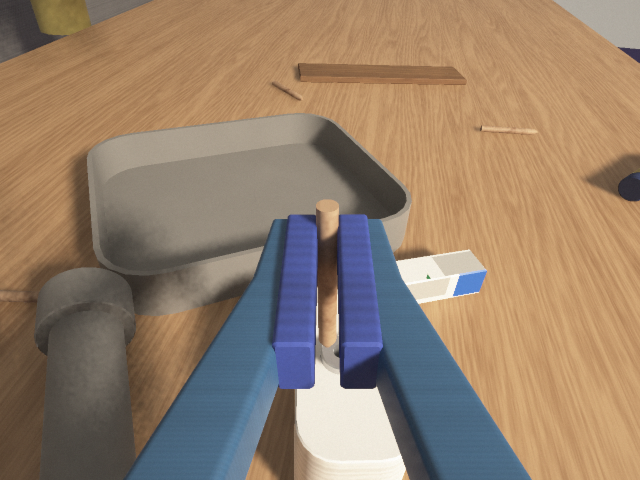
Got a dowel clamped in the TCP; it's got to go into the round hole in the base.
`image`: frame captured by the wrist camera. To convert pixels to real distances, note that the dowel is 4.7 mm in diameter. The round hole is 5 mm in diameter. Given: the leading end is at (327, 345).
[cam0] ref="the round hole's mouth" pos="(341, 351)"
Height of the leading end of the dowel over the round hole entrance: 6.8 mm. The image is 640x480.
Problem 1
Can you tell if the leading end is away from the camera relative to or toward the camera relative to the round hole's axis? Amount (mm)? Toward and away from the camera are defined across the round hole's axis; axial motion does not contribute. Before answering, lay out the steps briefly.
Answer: Leading end at (327, 345), round hole at (341, 351)
Gap along the axis ≈ 6.8 mm
Pushed straight in, it lands at (326, 360)
Its miss has a component of 11.5 px toward the camera
Scale that way ≈ 2.95 px/mm
Offset = 11.5 / 2.95 = 3.9 mm
Answer: Toward, 3.9 mm
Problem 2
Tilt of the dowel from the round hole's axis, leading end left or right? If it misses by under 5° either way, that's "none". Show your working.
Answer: Leading end at (327, 345)
30 mm back along its center line: (327, 260)
If it were straight, that would be at (334, 260)
The difference has a component of 7.5 px left
At about 4.47 px/mm, that's 7.5 / 4.47 = 1.7 mm
Its back end leans asin(1.7 / 30) = 3° that way, so its leading end points right
Answer: none
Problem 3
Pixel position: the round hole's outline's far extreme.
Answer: (342, 343)
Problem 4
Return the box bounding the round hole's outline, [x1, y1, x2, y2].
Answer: [333, 343, 350, 358]
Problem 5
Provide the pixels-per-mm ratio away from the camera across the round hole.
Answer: 2.9
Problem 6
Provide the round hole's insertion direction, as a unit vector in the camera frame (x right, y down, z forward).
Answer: [-0.06, 0.77, 0.63]
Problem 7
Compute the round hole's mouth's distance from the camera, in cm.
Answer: 12.7 cm
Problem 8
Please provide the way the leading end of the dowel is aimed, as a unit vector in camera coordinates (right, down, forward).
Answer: [0.00, 0.78, 0.63]
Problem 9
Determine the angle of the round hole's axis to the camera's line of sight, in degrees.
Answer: 38°
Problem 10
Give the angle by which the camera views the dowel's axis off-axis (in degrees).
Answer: 38°
